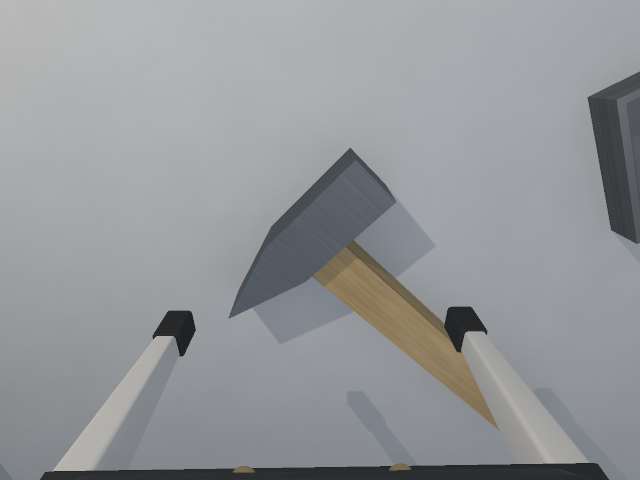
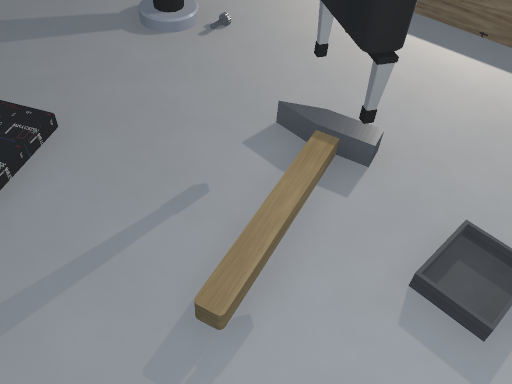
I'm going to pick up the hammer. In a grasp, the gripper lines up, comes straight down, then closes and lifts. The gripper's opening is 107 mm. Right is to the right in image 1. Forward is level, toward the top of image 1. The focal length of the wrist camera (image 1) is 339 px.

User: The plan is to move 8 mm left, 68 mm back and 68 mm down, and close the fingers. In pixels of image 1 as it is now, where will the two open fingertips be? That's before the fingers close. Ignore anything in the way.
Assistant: [231, 333] and [385, 331]

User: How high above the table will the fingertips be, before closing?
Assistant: 18 mm

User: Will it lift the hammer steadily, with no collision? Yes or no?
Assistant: No
